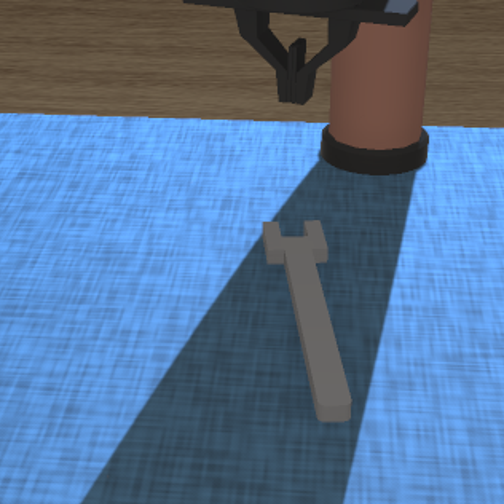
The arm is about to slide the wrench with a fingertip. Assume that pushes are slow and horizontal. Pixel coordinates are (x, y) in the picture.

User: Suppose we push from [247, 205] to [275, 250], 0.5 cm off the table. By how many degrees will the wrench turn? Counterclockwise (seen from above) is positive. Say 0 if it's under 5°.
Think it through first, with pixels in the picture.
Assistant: In the picture, it goes mostly down.
The center of mass is at [308, 299].
The push's line passes through the center of mass.
Pushing down, through the center of mass, slides it with almost no turn.
Answer: 0
